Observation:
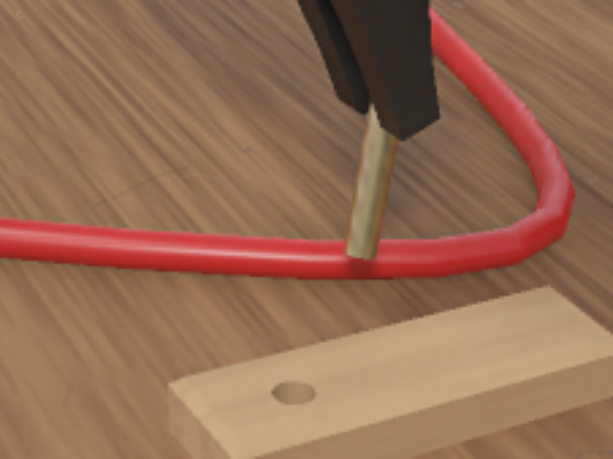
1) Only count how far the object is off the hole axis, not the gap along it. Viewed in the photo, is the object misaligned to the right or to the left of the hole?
Right

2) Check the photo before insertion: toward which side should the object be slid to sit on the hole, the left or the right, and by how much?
The left, 9 mm

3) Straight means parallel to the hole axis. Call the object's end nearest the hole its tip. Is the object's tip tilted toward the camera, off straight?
Yes.

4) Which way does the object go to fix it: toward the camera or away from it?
Toward the camera, 36 mm.

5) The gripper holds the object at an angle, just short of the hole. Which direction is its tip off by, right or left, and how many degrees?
Left, 8 degrees

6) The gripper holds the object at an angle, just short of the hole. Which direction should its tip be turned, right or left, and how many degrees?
Right, 8 degrees
